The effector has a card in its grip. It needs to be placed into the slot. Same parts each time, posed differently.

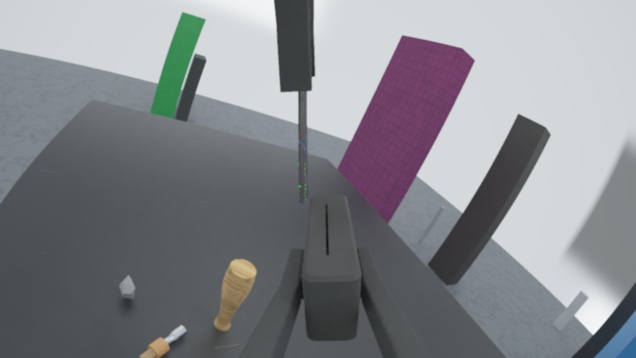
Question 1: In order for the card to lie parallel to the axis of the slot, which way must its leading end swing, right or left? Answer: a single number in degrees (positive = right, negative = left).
1

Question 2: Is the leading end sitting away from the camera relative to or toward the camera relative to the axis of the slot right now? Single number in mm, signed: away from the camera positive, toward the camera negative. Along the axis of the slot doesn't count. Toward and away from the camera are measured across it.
11.8

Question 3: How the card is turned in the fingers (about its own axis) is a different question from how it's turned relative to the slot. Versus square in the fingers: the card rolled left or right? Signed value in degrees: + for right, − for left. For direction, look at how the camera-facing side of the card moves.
0

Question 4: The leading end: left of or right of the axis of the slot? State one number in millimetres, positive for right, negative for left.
-11.3
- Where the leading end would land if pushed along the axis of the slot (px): (305, 216)

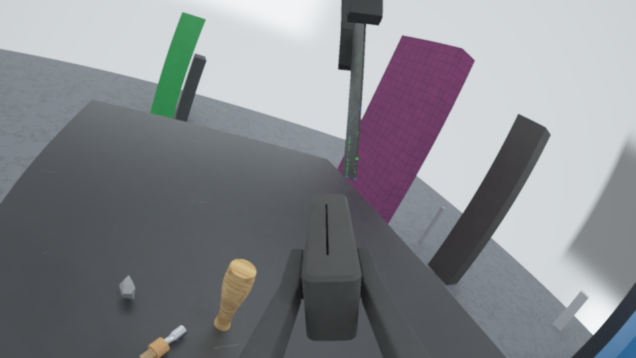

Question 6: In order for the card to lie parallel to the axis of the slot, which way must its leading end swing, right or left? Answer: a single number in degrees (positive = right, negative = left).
5

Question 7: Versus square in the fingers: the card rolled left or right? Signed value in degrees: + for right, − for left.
0

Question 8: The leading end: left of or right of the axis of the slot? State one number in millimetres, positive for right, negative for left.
10.3
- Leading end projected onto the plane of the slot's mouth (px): (347, 225)

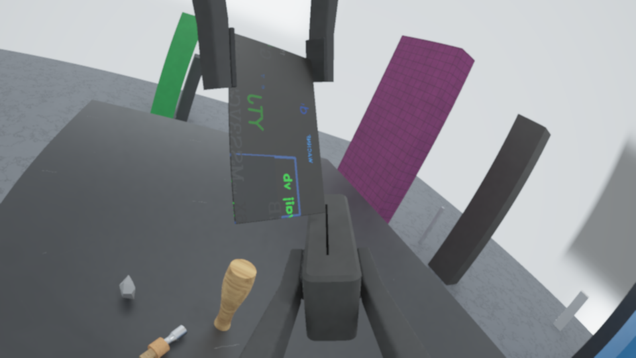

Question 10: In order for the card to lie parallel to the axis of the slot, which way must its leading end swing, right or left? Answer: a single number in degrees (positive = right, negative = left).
-2

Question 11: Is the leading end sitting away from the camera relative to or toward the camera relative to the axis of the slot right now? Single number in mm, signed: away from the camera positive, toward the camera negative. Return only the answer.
-10.6

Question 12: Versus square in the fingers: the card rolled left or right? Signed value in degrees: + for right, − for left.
0

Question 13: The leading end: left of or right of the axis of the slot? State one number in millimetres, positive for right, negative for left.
-19.5
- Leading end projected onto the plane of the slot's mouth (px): (287, 237)

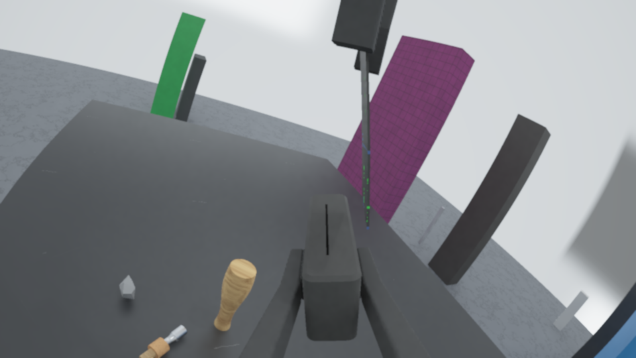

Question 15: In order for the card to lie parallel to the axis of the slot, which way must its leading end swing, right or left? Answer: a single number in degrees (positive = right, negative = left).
-1

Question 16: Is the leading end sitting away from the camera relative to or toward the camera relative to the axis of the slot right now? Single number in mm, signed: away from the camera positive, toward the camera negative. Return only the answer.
-10.6

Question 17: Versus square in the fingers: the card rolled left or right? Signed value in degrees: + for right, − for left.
7

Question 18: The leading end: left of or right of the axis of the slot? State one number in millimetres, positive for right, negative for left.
18.0
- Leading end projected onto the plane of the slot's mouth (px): (363, 236)

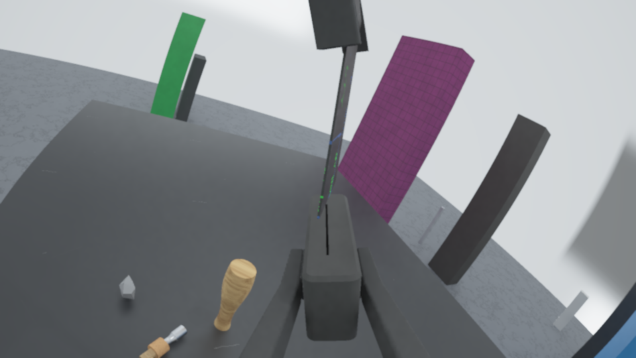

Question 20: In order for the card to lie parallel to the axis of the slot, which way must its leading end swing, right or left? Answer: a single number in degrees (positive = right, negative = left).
10

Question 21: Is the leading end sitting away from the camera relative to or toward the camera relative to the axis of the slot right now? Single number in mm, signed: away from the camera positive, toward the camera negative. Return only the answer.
-10.0

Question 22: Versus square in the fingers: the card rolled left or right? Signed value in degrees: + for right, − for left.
1

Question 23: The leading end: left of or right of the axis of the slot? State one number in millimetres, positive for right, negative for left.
0.7
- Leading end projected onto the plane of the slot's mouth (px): (328, 235)
